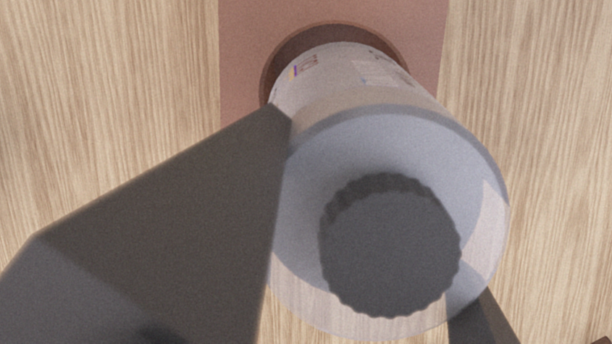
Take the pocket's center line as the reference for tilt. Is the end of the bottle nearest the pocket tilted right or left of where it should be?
left
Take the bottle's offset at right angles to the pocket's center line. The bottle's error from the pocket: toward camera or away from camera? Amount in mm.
Away from camera, 3.5 mm.
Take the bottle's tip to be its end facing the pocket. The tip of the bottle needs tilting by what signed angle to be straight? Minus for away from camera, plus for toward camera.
+7°
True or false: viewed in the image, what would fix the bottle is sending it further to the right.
False
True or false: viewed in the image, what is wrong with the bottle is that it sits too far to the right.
True
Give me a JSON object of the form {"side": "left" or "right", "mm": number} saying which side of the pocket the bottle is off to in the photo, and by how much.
{"side": "right", "mm": 3.0}
